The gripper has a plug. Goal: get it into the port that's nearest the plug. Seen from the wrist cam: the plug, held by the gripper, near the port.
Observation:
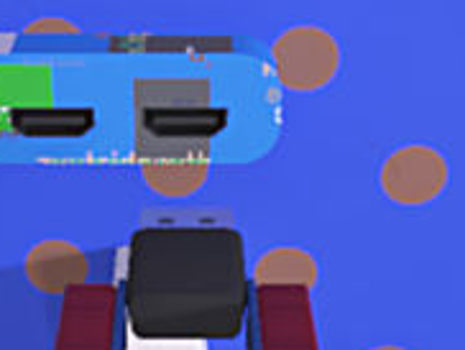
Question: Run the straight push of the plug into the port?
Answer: Yes. It's lined up and straight, so push it straight in.
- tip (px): (186, 220)
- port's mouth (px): (185, 122)
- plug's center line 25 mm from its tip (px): (186, 309)
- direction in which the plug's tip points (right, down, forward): [0.00, -0.46, 0.89]
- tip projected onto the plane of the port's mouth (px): (186, 121)
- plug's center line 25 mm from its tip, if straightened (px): (186, 309)
